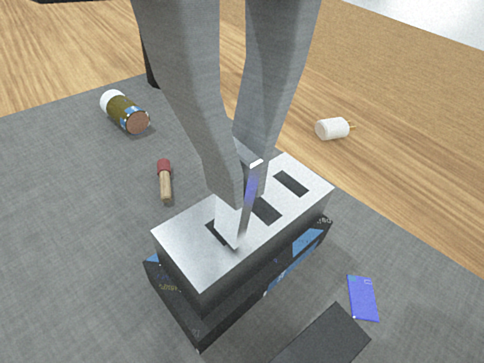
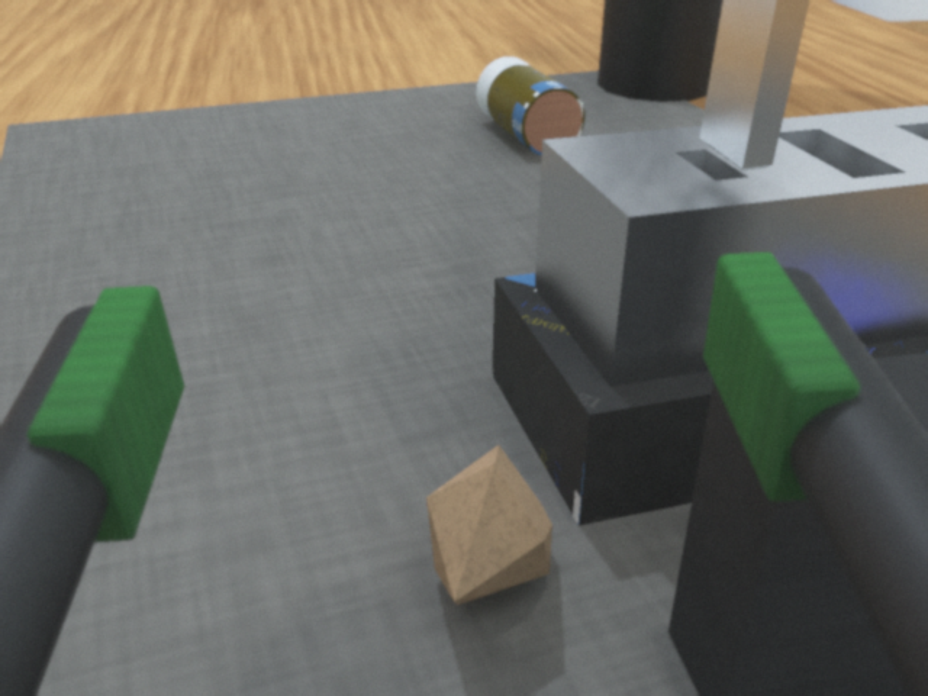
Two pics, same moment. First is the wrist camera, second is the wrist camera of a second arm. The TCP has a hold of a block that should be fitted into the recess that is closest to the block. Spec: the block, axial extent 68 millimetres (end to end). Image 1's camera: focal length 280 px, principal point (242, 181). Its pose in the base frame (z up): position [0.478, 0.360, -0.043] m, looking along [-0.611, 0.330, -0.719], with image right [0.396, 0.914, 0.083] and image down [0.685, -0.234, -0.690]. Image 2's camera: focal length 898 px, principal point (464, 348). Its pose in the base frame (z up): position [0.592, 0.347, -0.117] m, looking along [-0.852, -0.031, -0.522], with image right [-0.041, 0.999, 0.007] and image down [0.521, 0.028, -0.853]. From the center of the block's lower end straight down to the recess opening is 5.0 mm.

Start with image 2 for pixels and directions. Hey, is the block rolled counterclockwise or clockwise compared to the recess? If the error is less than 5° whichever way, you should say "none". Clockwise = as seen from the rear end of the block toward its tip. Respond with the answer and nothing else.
none
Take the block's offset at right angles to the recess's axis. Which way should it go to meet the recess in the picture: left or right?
Left
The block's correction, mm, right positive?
-4.8 mm
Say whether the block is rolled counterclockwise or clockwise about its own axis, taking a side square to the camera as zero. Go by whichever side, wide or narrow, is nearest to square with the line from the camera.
Counterclockwise
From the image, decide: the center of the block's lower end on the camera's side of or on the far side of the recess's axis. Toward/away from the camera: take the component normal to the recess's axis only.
Camera's side
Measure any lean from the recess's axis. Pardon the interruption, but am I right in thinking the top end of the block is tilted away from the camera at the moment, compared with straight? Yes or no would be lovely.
No
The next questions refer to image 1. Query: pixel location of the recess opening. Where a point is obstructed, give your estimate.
(219, 231)
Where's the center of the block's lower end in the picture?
(228, 235)
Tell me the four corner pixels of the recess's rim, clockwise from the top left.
(204, 225), (214, 218), (234, 238), (223, 246)
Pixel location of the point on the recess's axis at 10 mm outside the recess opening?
(219, 222)
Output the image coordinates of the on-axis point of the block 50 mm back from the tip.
(237, 179)
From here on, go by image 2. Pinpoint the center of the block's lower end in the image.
(734, 154)
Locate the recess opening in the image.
(710, 164)
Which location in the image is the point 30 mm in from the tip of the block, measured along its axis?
(761, 16)
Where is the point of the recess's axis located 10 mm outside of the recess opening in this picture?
(717, 122)
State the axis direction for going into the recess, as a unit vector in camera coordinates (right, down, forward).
[-0.01, 0.85, 0.52]
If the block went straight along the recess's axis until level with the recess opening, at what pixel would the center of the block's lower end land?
(730, 176)
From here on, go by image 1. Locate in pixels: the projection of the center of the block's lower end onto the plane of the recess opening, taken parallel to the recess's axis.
(228, 240)
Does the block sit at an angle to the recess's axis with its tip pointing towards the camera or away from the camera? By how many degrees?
Away, 2°
